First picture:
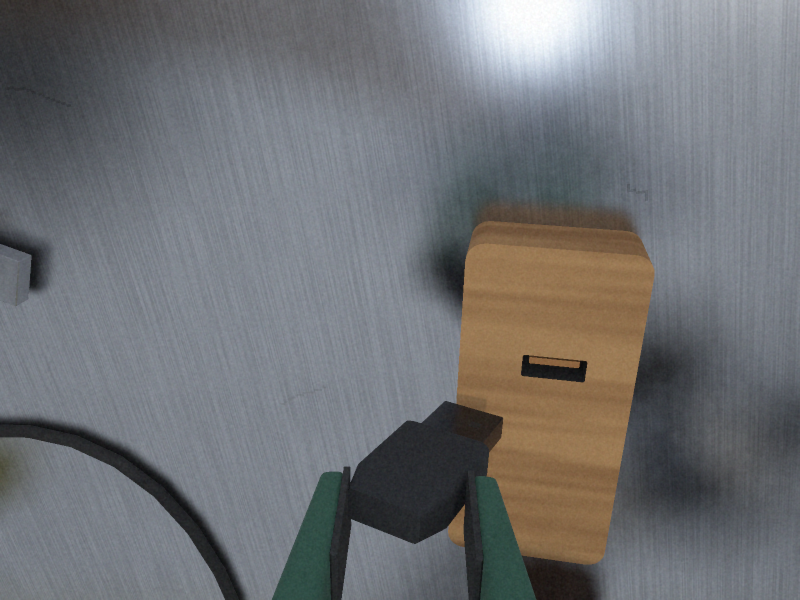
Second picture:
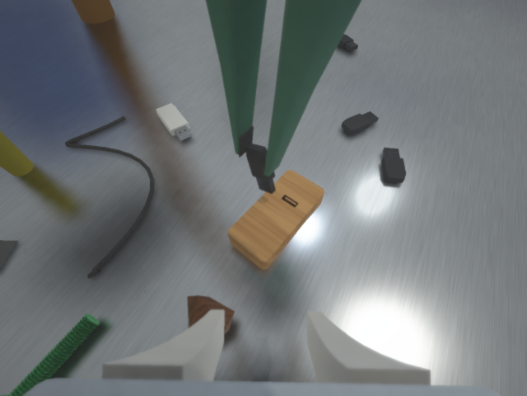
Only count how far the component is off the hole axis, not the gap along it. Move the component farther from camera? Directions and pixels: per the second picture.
No

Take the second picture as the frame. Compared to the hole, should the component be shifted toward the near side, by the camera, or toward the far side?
Toward the near side, 2 mm.

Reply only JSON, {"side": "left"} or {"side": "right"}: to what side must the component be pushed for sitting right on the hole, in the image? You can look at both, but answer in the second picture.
{"side": "right"}

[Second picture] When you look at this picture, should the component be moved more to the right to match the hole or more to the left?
right

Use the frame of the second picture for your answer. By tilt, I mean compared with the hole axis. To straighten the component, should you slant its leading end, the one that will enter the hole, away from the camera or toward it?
away

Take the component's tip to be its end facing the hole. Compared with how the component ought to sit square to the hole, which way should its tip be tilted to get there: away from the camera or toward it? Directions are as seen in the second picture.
Away from the camera

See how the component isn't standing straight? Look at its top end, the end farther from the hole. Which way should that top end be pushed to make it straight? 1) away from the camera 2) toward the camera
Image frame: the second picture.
2

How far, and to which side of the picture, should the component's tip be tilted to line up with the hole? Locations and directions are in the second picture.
13° to the left

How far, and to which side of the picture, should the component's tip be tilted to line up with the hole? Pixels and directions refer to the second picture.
13° to the left
